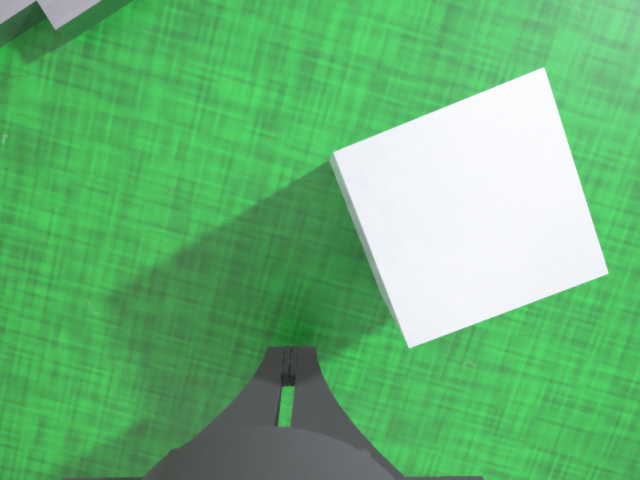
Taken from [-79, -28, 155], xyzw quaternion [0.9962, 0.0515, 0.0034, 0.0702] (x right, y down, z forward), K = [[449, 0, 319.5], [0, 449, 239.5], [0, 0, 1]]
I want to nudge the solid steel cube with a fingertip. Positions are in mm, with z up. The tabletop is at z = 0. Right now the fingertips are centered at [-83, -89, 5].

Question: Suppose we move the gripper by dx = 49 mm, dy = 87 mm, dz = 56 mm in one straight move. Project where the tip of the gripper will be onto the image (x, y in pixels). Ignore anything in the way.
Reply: [561, 71]

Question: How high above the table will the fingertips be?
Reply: 61 mm

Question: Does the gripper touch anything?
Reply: Yes.
